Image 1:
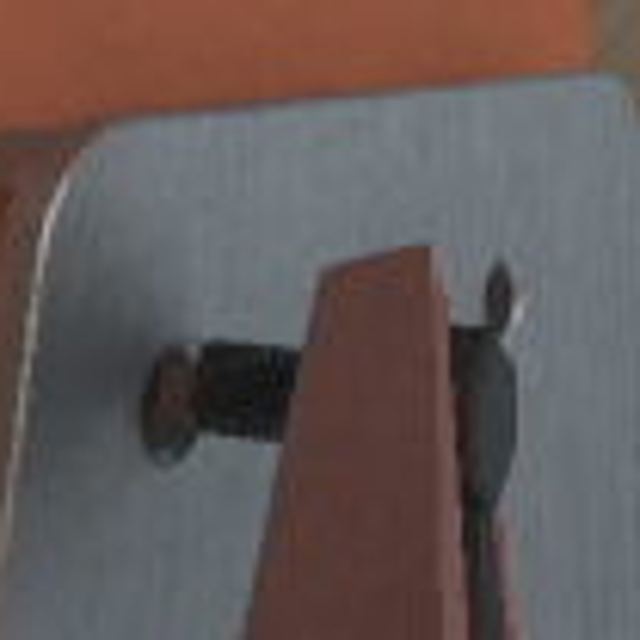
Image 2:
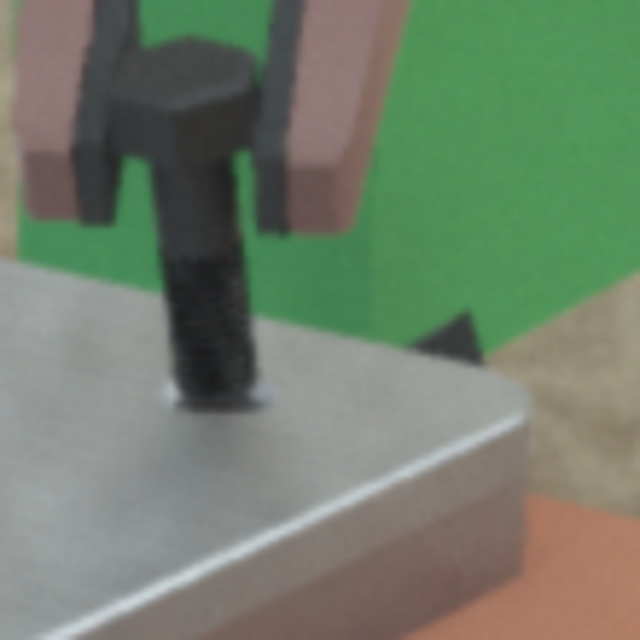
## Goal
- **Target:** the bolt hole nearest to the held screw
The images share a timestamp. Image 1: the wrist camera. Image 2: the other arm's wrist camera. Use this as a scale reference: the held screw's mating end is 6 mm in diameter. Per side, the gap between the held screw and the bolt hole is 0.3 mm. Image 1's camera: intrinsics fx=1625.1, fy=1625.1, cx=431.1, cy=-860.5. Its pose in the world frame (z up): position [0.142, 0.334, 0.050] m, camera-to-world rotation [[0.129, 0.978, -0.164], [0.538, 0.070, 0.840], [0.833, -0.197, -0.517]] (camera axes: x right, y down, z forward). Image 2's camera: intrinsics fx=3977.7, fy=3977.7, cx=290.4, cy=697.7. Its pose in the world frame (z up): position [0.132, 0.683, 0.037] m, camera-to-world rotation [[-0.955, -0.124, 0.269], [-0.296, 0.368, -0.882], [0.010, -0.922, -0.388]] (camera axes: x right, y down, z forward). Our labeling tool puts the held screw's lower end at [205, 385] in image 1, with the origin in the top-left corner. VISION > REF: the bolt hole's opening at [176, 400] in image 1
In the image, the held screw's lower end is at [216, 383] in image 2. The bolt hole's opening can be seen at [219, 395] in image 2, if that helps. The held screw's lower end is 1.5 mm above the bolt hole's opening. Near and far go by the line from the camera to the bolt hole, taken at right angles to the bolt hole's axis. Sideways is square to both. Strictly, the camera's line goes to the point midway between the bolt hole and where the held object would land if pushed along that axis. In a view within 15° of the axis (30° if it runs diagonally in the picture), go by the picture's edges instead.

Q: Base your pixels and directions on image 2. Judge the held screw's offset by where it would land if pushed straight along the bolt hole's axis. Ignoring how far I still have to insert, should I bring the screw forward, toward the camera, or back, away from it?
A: I should bring it back.
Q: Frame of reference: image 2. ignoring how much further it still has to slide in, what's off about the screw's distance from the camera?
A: it's too close
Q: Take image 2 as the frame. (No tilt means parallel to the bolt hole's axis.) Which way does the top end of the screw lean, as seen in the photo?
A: Left
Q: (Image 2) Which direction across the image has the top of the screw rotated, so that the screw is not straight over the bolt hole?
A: Left
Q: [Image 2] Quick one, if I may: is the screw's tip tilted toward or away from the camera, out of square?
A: Away
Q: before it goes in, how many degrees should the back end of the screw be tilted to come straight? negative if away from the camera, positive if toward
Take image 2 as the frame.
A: -12°
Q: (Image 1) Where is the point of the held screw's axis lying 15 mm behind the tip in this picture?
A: [385, 406]
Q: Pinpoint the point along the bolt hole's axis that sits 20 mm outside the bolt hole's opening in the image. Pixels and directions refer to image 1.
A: [389, 458]
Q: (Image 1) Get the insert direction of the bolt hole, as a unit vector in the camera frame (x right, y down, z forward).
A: [-0.83, 0.20, 0.52]
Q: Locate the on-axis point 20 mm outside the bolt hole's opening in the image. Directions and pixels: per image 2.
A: [220, 111]
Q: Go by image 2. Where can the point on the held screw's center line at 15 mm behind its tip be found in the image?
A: [194, 188]
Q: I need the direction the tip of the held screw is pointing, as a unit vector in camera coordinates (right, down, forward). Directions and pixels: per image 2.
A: [0.09, 0.82, 0.57]
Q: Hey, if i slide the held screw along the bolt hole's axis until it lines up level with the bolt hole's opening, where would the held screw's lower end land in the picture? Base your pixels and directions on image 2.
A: [216, 403]
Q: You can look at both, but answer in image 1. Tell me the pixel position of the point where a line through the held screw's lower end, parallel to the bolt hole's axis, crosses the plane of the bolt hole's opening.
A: [191, 381]
